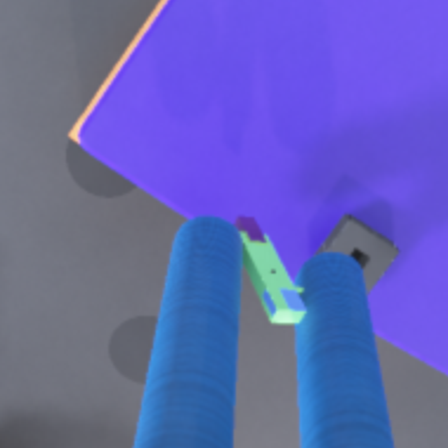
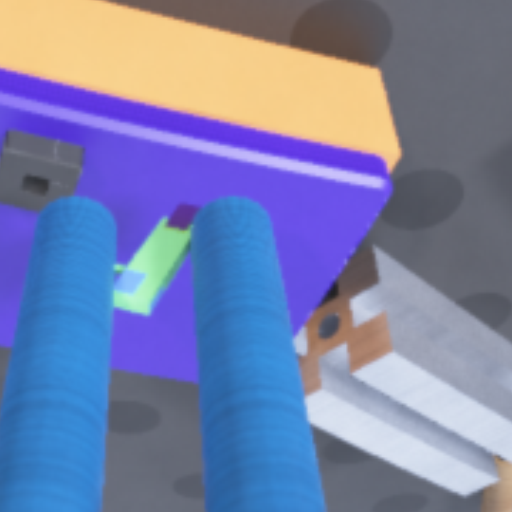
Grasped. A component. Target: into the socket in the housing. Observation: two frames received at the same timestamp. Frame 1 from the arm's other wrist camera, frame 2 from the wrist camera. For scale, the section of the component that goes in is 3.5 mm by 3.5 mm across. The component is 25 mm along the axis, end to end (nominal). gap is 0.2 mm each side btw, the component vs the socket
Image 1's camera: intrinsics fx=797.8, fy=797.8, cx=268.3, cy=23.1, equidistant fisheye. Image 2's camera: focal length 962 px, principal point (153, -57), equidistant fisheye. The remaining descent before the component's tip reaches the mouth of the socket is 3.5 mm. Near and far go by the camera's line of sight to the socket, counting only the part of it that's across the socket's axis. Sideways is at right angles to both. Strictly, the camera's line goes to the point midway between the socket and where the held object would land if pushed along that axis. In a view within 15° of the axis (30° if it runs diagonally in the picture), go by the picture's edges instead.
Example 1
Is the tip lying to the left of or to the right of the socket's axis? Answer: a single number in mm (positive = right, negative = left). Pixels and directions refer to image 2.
25
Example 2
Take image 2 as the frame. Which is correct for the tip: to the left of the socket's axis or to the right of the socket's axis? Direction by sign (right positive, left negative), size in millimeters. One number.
25
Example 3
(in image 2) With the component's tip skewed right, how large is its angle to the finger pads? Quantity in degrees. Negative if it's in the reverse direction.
21
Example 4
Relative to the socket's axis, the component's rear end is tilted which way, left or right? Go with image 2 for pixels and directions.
left
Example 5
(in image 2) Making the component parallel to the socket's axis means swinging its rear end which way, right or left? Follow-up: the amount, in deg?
right, 21°
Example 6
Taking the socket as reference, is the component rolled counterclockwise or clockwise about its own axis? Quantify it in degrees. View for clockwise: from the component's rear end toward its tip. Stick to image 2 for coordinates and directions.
Can't tell exactly from this view: somewhere between 3° counterclockwise and 36° counterclockwise. I'd look again from closer, or from another side.
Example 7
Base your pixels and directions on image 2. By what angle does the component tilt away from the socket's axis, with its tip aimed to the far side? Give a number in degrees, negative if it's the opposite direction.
15
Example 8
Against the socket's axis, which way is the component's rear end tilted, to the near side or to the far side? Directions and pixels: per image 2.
near side
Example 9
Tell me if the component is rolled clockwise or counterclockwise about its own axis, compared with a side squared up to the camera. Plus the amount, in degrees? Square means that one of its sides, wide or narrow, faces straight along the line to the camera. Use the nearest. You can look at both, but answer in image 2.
Hard to tell from this view: somewhere between 5° counterclockwise and 49° counterclockwise. A closer look or another angle would help.
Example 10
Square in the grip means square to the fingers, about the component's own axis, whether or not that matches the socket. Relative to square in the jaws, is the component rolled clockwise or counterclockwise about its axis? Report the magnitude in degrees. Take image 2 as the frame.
Hard to tell from this view: somewhere between 15° clockwise and 17° counterclockwise. A closer look or another angle would help.
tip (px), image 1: (242, 223)
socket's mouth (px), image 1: (357, 261)
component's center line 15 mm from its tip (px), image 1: (268, 275)
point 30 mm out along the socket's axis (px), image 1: (396, 321)
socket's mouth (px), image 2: (35, 185)
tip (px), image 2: (190, 213)
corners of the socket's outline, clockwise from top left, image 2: (25, 174), (50, 180), (44, 196), (20, 191)
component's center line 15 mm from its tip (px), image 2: (157, 262)
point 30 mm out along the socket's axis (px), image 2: (11, 338)
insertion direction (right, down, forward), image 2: [0.02, -0.52, 0.85]
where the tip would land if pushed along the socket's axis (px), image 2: (190, 197)
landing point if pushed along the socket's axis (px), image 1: (241, 218)
